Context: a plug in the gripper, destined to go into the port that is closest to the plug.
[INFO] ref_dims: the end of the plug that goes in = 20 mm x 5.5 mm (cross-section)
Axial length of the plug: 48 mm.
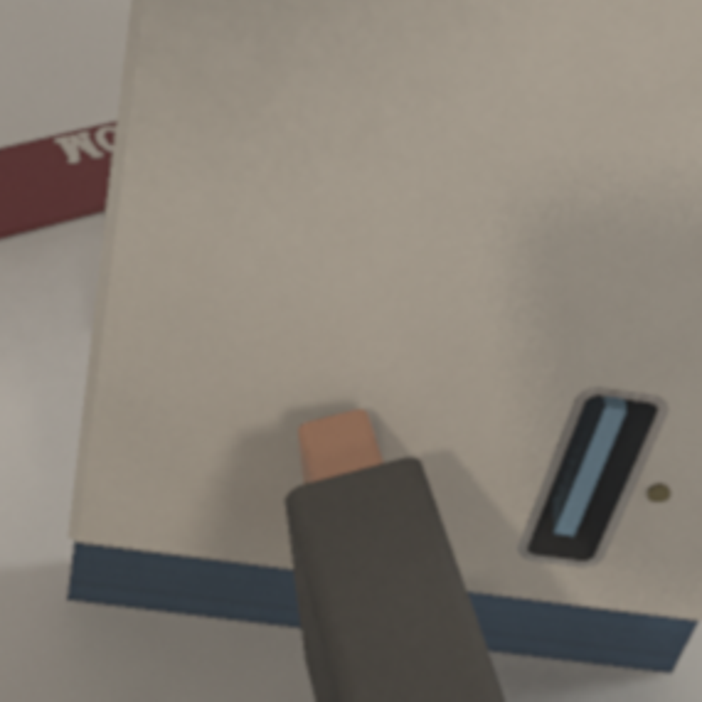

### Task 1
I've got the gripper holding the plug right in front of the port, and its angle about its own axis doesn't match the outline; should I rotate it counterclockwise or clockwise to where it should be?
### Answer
Rotate it 13° clockwise.

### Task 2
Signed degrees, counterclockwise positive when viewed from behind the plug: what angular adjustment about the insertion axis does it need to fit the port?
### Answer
-13

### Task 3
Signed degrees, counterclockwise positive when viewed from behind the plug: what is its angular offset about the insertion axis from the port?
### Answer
+13

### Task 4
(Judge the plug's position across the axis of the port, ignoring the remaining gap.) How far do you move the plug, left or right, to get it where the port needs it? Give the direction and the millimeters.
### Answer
20.3 mm right

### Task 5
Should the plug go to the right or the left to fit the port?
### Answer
It should go to the right.

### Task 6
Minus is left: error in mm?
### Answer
-20.3 mm

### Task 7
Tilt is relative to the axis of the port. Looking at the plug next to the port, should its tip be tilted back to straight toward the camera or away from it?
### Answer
Its tip should be tilted back away from the camera.

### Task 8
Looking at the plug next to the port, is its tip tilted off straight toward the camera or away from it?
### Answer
Its tip is tilted off toward the camera.

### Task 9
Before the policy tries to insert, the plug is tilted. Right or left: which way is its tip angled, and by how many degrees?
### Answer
Left, 17 degrees

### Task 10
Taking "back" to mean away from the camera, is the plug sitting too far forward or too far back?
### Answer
too far forward
